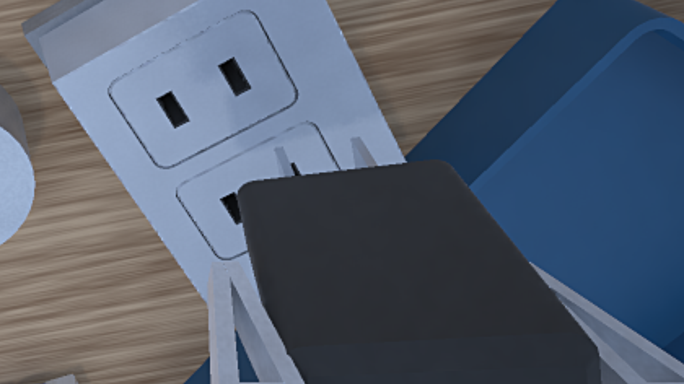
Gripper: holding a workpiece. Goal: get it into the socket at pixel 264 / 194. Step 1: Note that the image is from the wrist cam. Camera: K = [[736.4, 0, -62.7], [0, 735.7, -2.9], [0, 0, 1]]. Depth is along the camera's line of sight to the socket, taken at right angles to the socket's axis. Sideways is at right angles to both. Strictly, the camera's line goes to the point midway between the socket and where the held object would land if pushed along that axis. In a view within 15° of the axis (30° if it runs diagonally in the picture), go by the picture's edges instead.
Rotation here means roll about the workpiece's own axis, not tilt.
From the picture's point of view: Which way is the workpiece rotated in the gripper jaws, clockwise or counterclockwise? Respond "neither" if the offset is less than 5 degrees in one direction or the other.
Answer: counterclockwise

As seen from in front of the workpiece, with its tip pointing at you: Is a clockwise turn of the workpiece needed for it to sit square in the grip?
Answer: no

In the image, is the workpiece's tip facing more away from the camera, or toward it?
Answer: away
